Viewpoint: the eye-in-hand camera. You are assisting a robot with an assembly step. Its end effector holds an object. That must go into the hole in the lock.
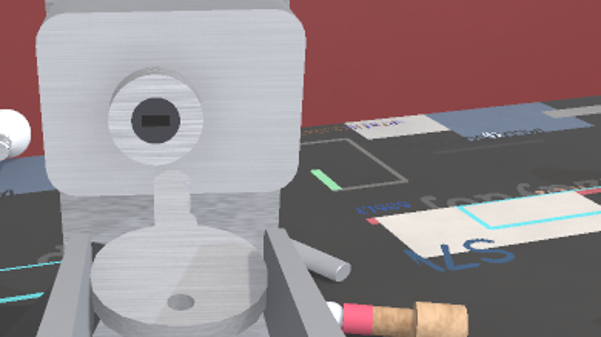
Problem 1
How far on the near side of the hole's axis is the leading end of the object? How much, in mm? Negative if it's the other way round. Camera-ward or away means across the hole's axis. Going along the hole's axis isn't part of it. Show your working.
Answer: Leading end at (172, 176), hole at (155, 121)
Gap along the axis ≈ 65.9 mm
Pushed straight in, it lands at (165, 80)
Its miss has a component of 40.1 px to the near side
Scale that way ≈ 3.63 px/mm
Offset = 40.1 / 3.63 = 11.0 mm
So: 11.0
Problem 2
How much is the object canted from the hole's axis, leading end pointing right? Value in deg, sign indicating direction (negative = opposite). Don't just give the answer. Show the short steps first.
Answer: Leading end at (172, 176)
30 mm back along its center line: (178, 265)
If it were straight, that would be at (178, 250)
The difference has a component of 1.7 px left
At about 6.41 px/mm, that's 1.7 / 6.41 = 0.3 mm
Its tail end leans asin(0.3 / 30) = 1° that way, so its leading end points right
So: 1
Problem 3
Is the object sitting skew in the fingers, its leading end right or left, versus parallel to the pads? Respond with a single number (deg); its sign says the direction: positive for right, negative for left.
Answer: 1
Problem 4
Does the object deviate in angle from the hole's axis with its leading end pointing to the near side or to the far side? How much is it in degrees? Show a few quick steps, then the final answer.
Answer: If it were straight, the object would be seen about 23° from end-on
It's seen about 28° from end-on
Its tail end leans 28 - 23 = 5° to the far side, so its leading end points to the near side
So: near side, 5 degrees
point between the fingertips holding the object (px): (177, 269)
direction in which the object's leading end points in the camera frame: [-0.02, -0.51, 0.86]
